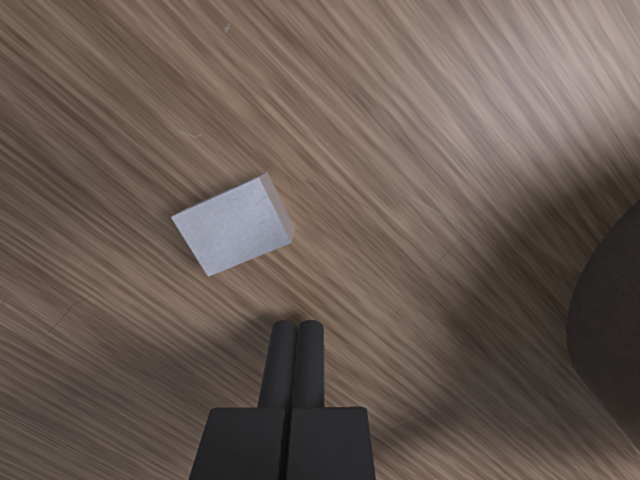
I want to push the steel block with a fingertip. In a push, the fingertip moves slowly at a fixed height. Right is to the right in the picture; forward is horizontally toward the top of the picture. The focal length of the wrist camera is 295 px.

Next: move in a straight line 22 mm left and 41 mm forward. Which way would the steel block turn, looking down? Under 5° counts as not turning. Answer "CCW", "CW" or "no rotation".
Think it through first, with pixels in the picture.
The push goes from (298, 333) to (226, 229).
In the picture, it goes mostly up.
The center of mass is at (237, 223).
The push's line passes left of the center of mass.
Pushing up, left of the center of mass, turns it clockwise.
Answer: CW
